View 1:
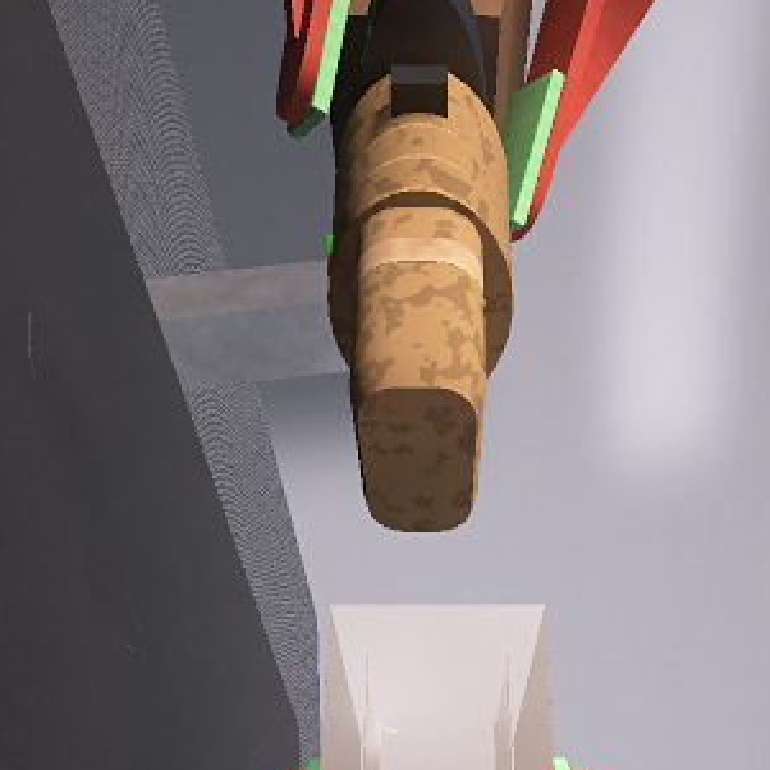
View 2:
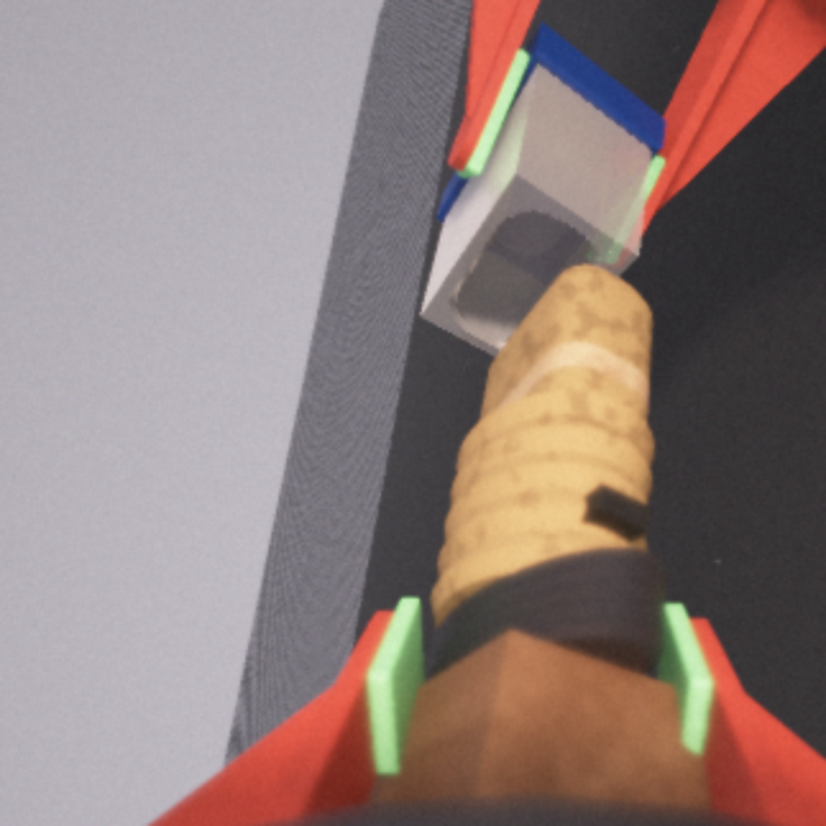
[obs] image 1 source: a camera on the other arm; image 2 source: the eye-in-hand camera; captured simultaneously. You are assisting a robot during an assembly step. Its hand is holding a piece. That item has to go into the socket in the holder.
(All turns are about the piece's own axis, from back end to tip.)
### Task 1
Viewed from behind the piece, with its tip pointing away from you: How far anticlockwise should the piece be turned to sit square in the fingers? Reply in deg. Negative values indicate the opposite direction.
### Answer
+31
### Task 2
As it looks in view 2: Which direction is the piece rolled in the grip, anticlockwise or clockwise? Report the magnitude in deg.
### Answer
31° clockwise
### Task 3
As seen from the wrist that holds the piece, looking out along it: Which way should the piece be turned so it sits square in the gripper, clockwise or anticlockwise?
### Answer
anticlockwise
